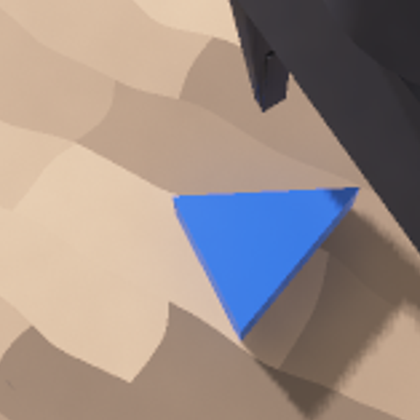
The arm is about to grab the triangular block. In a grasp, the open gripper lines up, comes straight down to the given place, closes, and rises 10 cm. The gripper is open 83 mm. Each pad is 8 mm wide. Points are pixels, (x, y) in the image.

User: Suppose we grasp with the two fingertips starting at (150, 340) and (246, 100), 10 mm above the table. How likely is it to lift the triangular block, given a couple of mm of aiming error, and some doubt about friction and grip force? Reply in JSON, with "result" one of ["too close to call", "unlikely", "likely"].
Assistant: {"result": "too close to call"}
